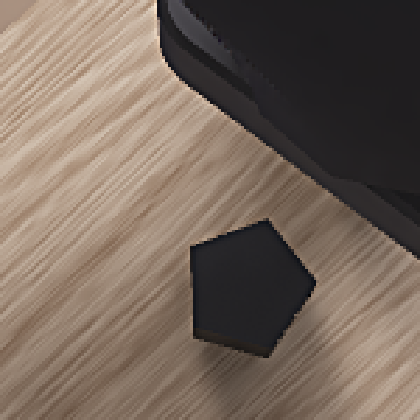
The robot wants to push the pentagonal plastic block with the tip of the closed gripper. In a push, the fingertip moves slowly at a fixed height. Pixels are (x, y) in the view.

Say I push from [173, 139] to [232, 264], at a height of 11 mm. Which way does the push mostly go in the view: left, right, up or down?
down

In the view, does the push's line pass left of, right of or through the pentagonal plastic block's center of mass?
Through it

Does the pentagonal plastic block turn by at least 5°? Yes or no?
No
